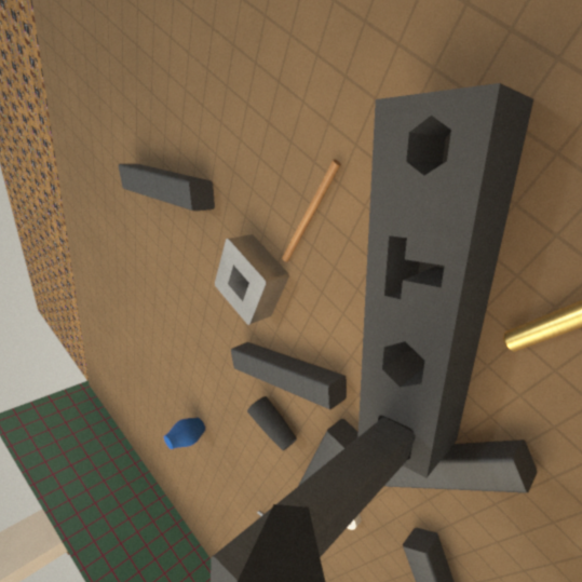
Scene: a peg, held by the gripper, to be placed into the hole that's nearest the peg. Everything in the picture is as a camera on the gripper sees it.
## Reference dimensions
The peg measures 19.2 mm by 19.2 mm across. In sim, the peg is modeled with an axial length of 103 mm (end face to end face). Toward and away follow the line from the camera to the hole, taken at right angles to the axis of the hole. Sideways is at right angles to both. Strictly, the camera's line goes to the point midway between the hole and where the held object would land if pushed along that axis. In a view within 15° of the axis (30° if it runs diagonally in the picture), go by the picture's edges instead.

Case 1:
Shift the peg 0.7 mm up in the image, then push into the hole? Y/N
No. Swing the peg's back end 7° farther from the camera, pivoting on its tip. Turn it 7° counterclockwise, as seen from its back end. Then make that move, and guide it straight in.
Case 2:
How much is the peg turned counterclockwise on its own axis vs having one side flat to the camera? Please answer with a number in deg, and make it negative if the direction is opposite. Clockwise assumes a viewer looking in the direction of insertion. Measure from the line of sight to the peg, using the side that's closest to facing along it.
+22
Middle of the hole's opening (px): (394, 437)
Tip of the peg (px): (394, 439)
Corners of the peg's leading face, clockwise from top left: (382, 415), (416, 434), (405, 463), (373, 444)
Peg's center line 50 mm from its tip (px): (336, 494)
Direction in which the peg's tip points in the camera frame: [0.60, -0.29, 0.74]
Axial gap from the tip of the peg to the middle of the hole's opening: 1.5 mm
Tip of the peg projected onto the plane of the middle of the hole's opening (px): (395, 438)
